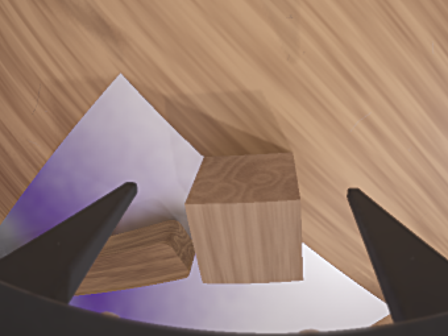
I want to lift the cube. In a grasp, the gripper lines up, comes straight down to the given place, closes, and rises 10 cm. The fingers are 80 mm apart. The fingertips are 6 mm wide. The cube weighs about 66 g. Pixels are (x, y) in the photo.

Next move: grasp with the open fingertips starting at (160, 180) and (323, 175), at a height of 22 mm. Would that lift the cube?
Yes
